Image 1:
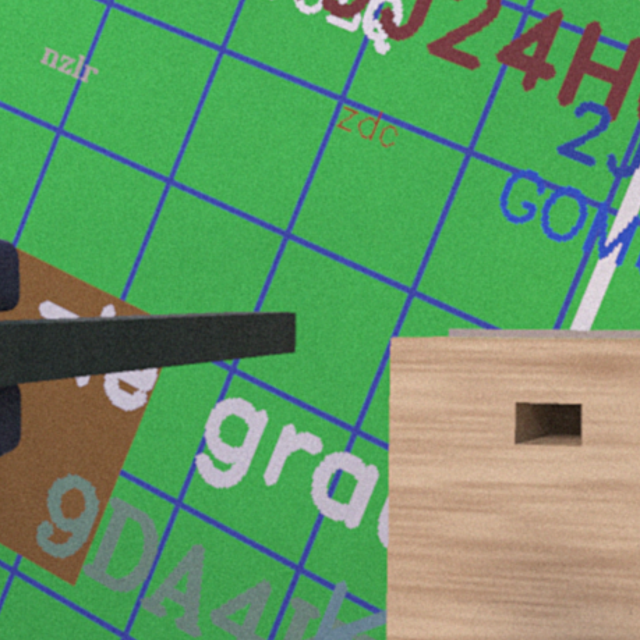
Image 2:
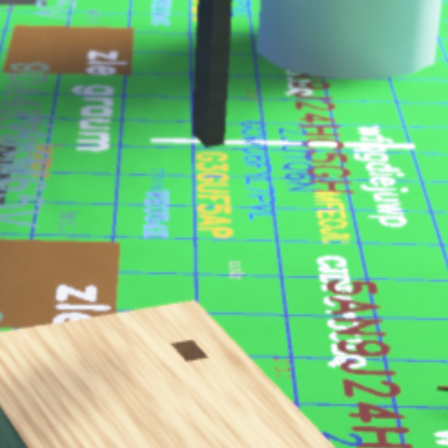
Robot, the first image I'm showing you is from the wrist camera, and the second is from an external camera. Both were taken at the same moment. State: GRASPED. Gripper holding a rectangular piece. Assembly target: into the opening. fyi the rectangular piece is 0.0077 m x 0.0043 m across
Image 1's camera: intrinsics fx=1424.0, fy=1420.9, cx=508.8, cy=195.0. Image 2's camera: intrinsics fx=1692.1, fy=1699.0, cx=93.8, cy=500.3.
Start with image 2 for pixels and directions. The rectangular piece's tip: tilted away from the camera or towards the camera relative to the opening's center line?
Away
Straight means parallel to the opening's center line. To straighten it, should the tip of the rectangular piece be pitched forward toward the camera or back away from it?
The tip should be pitched forward toward the camera.
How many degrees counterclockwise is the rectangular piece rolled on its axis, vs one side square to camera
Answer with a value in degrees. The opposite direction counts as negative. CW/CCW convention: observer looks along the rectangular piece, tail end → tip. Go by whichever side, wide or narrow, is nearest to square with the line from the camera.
25
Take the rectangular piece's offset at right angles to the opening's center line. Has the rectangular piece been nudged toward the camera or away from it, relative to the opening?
Away from it
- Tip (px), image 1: (262, 332)
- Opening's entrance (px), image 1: (548, 424)
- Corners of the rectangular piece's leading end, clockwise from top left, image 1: (228, 311), (296, 312), (295, 352), (228, 352)
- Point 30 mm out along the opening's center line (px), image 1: (470, 442)
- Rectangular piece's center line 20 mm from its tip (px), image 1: (172, 338)
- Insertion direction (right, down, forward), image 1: [0.30, 0.09, 0.95]
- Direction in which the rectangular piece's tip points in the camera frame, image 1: [0.24, 0.06, 0.97]
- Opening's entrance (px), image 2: (189, 350)
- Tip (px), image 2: (208, 139)
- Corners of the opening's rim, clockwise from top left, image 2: (169, 343), (192, 339), (209, 357), (186, 361)
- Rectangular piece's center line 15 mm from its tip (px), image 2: (211, 71)
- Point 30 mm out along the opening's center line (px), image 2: (195, 219)
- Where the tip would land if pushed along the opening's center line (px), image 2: (200, 301)
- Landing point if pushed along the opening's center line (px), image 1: (397, 331)
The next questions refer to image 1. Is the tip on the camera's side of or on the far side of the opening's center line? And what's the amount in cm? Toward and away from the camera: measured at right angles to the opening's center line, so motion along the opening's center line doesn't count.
1.92 cm to the far side
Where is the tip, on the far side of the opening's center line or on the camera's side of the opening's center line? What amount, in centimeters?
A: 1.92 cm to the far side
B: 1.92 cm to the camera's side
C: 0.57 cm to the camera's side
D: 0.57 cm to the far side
A
